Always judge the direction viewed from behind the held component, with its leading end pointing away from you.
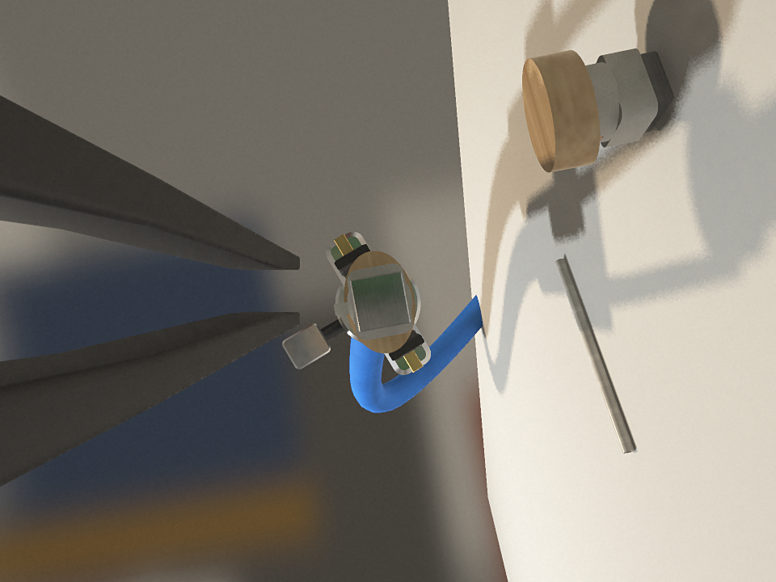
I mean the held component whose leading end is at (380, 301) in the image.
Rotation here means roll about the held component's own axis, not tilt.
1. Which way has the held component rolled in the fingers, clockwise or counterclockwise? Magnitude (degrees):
counterclockwise, 21 deg
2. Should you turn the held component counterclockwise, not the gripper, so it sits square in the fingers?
no
